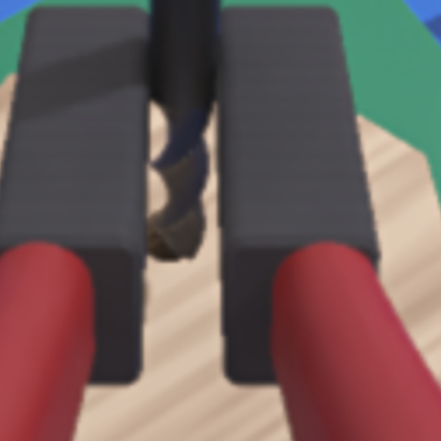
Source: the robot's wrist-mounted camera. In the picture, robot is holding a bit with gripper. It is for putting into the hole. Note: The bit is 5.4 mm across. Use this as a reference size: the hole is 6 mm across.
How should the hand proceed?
Swing the bit's top 2 degrees nearer to the camera, pivoting on its lower end. Shift the bit 0.9 mm to the left and 2.4 mm further from the camera. Then slide it straight in.
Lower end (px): (177, 238)
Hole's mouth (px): (168, 235)
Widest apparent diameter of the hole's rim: 58 px
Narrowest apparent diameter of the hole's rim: 55 px
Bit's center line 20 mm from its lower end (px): (180, 153)
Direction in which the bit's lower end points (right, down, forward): [-0.01, 0.50, 0.86]
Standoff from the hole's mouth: 5.6 mm
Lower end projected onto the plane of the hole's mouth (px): (177, 257)
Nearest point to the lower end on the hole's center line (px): (168, 216)
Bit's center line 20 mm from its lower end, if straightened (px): (177, 163)
